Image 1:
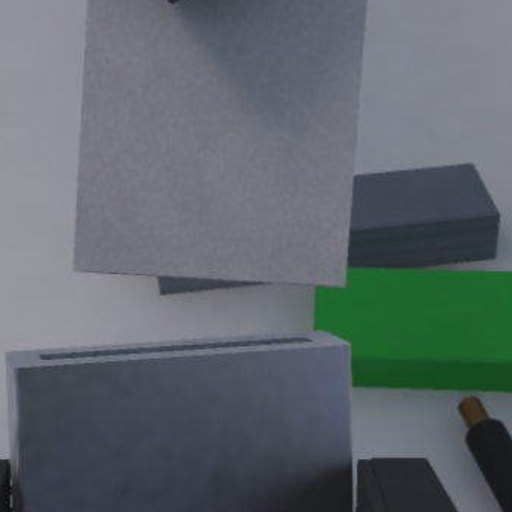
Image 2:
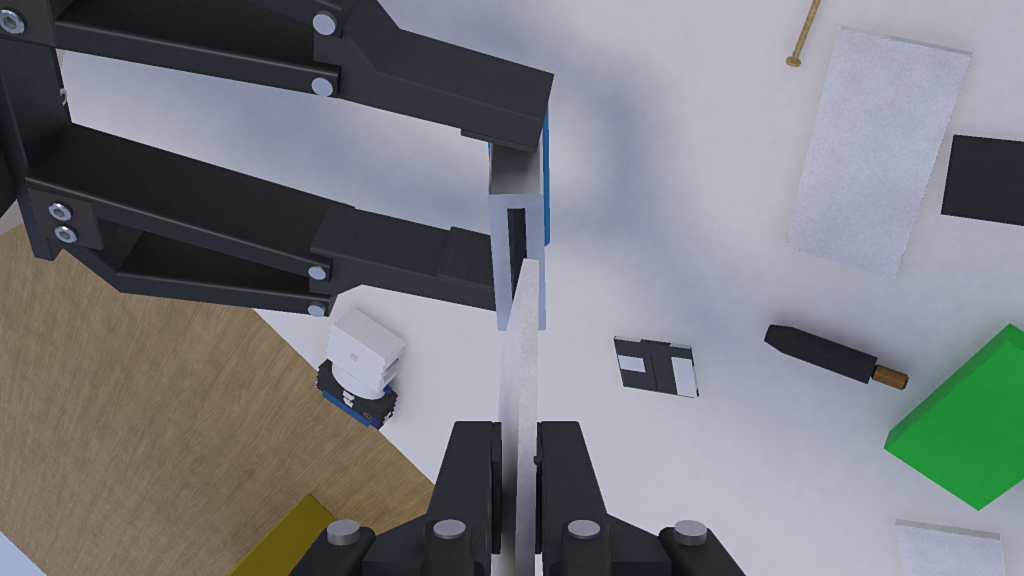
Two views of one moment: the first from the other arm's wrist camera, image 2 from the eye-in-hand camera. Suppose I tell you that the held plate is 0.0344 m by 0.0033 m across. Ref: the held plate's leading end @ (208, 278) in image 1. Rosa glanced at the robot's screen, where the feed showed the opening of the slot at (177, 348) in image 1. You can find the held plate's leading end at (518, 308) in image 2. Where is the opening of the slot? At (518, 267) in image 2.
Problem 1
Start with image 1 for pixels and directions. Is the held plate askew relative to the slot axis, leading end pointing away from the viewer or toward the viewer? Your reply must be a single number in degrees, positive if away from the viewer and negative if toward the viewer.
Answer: 0
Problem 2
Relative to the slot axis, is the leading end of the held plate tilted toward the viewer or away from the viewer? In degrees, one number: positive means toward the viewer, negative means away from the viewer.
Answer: 0
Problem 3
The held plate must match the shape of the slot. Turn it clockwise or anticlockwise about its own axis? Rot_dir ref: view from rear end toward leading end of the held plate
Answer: anticlockwise
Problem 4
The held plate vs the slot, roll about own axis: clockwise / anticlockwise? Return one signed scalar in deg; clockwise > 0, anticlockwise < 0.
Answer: 11
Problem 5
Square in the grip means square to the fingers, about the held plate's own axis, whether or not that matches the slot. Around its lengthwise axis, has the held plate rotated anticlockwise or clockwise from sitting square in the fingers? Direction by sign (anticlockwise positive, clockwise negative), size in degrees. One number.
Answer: -9
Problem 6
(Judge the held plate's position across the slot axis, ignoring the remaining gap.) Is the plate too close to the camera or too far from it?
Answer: Too far
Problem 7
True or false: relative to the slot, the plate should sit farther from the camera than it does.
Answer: False
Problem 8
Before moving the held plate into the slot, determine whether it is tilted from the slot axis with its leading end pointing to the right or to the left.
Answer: left
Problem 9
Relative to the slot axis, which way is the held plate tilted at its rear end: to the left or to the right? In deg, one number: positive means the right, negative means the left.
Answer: 5
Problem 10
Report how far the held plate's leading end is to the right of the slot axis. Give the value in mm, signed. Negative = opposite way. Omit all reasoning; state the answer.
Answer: 4.3
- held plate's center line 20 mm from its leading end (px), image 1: (219, 120)
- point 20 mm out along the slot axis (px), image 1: (172, 191)
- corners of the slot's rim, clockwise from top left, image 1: (38, 354), (304, 336), (313, 341), (42, 360)
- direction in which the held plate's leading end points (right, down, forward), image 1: [-0.06, 0.99, 0.12]
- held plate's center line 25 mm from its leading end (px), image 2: (515, 404)
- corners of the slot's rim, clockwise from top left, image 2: (507, 208), (525, 208), (529, 319), (513, 319)
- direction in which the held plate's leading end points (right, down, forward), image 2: [0.03, -0.77, 0.64]
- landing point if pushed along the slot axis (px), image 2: (519, 281)
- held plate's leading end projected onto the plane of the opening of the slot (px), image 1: (210, 346)
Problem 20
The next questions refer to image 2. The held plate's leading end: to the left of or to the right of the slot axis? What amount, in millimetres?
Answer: 0.1 mm right
